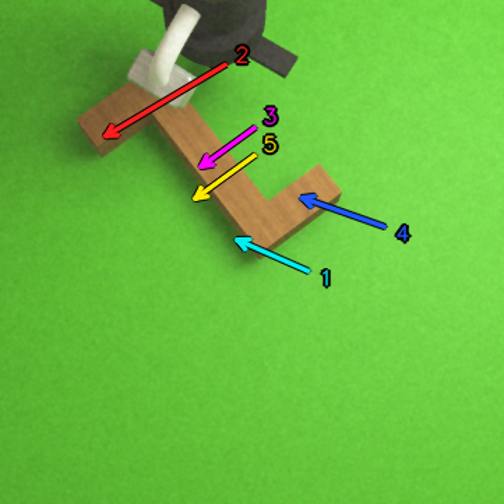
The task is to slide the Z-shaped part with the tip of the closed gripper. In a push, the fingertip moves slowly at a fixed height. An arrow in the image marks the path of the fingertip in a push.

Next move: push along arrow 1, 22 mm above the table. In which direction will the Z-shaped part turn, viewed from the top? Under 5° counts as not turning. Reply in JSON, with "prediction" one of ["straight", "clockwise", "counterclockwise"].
{"prediction": "clockwise"}
